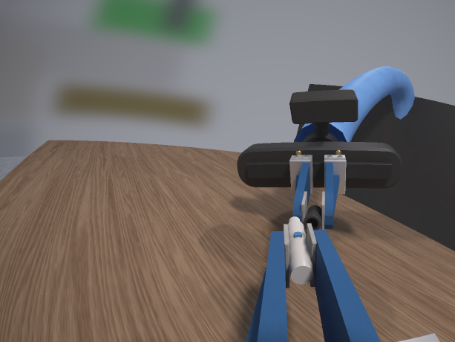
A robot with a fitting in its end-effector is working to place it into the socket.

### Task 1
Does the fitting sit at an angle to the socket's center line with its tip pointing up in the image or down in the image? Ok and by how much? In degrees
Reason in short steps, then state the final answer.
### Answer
Tip at (294, 221)
30 mm back along its center line: (298, 250)
If it were straight, that would be at (283, 240)
The difference has a component of 10.6 px down in the image
At about 2.43 px/mm, that's 10.6 / 2.43 = 4.4 mm
Its rear end leans asin(4.4 / 30) = 8° that way, so its tip points up in the image
Answer: 8 deg up

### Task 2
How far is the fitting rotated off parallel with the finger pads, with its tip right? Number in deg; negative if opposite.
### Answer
0

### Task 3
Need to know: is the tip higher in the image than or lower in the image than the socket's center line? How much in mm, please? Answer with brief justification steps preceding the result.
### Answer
Tip at (294, 221), socket at (312, 223)
Gap along the axis ≈ 3.0 mm
Pushed straight in, it lands at (295, 220)
Its miss has a component of 2.8 px up in the image
Scale that way ≈ 1.9 px/mm
Offset = 2.8 / 1.9 = 1.5 mm
Answer: 1.5 mm higher

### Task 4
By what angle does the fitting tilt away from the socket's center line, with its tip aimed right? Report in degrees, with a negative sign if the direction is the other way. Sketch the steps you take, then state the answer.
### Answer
Tip at (294, 221)
30 mm back along its center line: (298, 250)
If it were straight, that would be at (283, 240)
The difference has a component of 14.7 px right
At about 2.56 px/mm, that's 14.7 / 2.56 = 5.7 mm
Its rear end leans asin(5.7 / 30) = 11° that way, so its tip points left
Answer: -11

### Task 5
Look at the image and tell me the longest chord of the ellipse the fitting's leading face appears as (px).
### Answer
11

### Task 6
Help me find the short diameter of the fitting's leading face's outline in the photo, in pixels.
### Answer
10

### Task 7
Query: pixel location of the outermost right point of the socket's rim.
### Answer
(318, 224)

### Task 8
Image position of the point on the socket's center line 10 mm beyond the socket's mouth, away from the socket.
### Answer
(310, 229)

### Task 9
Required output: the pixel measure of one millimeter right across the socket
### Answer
2.0

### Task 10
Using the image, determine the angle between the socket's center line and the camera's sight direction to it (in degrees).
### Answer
15

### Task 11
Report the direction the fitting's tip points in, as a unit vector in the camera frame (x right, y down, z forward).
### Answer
[0.00, -0.32, 0.95]
